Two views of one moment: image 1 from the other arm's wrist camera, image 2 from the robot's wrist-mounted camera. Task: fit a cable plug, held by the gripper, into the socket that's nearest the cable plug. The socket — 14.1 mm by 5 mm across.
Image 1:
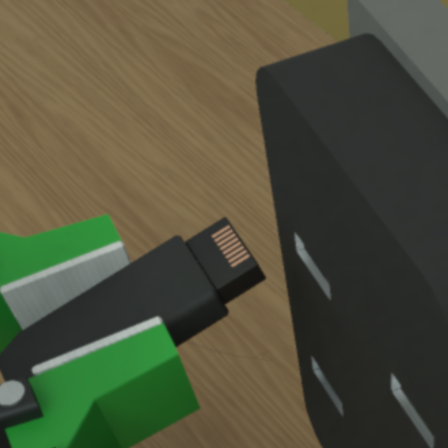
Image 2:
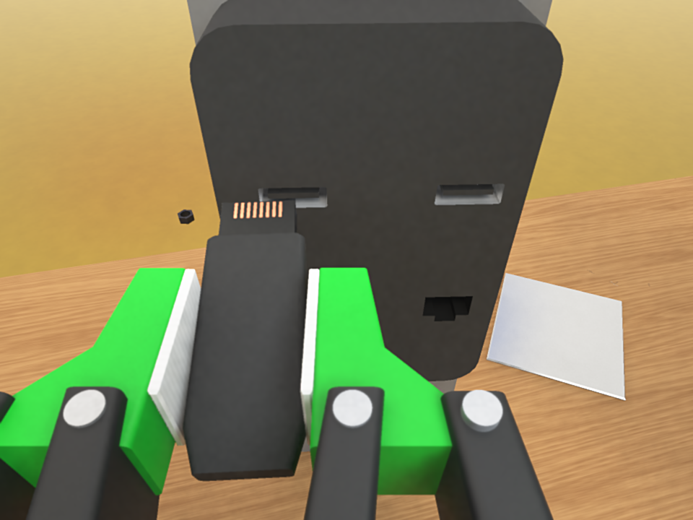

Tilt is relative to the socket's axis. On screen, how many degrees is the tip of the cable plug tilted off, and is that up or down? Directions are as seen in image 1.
11°, up
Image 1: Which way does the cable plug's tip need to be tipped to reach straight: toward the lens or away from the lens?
Away from the lens, by 10°.
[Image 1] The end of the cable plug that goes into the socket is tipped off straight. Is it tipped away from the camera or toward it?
toward
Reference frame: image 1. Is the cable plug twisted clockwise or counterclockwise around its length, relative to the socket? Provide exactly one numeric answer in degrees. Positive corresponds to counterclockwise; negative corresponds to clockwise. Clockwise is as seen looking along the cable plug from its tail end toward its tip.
0
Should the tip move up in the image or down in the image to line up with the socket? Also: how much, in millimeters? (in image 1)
7.0 mm down
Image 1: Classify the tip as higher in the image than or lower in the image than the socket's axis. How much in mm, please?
7.0 mm higher
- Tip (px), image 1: [246, 247]
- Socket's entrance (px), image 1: [312, 265]
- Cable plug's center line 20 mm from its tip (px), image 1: [148, 307]
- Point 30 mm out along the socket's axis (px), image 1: [154, 327]
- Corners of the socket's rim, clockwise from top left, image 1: [294, 230], [328, 281], [331, 301], [297, 251]
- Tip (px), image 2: [260, 208]
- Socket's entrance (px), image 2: [293, 197]
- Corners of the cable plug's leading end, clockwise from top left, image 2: [222, 201], [295, 199], [297, 214], [226, 216]
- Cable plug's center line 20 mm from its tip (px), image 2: [254, 301]
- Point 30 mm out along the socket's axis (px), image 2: [284, 302]
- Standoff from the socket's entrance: 9.8 mm
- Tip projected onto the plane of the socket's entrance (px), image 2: [265, 179]
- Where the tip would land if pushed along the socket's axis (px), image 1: [297, 228]
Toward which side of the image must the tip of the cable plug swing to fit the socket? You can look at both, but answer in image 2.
Right
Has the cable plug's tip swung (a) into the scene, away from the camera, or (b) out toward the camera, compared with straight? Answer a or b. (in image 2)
b
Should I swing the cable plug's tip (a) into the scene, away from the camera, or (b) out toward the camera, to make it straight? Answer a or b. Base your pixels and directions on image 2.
a
